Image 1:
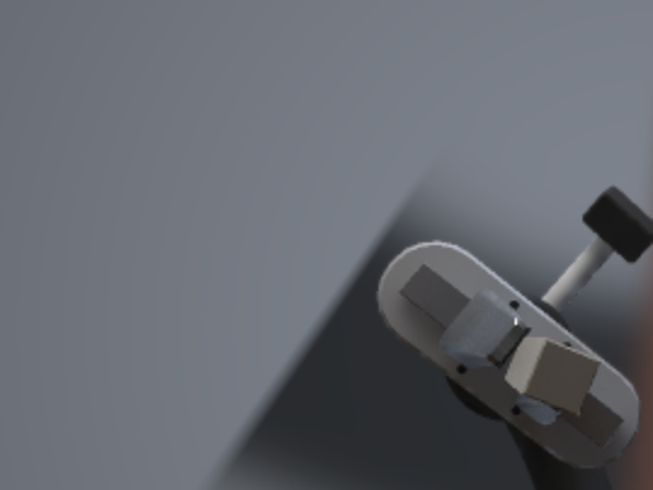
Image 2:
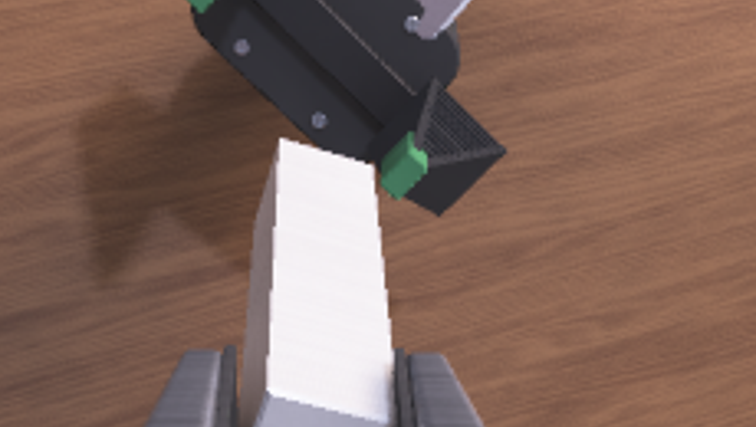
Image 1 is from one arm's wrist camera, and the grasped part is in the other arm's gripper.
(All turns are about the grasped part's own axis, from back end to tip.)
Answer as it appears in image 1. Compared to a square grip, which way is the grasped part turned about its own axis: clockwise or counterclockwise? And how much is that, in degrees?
counterclockwise, 16 degrees
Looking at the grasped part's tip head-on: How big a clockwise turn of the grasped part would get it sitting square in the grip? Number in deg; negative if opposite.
16
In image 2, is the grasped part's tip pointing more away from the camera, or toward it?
away
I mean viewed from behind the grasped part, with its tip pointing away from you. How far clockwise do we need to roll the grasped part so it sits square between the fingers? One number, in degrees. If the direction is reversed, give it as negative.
-16
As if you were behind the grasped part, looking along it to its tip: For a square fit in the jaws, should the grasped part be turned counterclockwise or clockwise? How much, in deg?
counterclockwise, 16 degrees
